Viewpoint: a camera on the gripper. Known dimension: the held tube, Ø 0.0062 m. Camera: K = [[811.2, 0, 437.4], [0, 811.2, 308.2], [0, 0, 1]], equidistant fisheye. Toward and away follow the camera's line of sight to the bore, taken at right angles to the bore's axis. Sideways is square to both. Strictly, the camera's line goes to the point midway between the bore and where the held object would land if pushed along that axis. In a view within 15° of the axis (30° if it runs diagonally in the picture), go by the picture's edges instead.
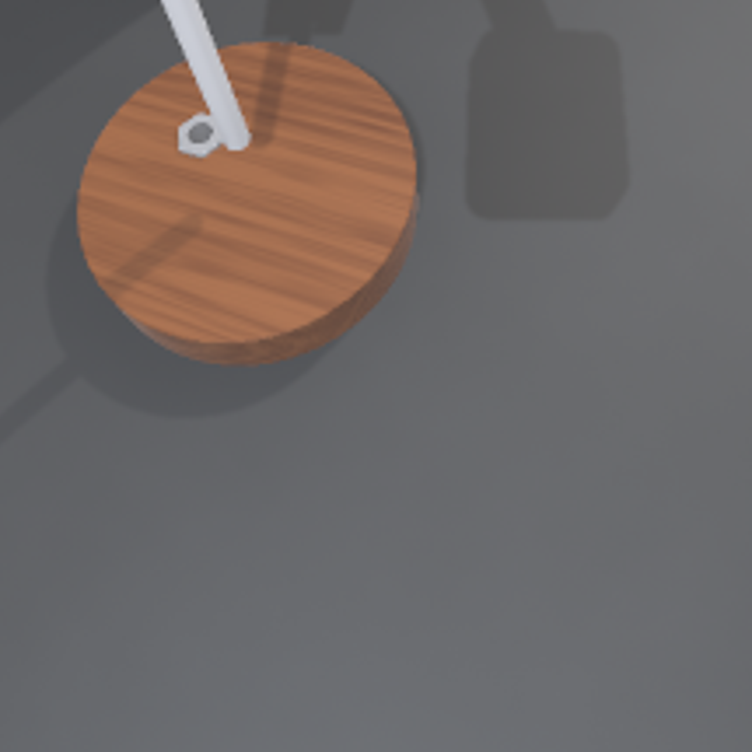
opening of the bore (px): x=200, y=133
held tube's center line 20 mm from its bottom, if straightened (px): x=218, y=88
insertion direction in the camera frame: [0.00, 0.37, 0.93]

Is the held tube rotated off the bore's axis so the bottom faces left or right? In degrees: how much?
1° right

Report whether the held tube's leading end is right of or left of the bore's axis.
right

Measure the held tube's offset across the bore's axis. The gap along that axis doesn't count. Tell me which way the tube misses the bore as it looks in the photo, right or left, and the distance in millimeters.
Right, 7.9 millimeters
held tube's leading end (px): x=237, y=139
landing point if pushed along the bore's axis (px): x=250, y=174
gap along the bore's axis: 15.7 mm
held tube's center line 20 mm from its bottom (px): x=215, y=87
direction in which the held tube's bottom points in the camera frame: [0.03, 0.38, 0.92]
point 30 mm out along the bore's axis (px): x=169, y=61

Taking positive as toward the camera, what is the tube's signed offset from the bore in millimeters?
+18.5 mm

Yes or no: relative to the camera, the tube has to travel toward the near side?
No
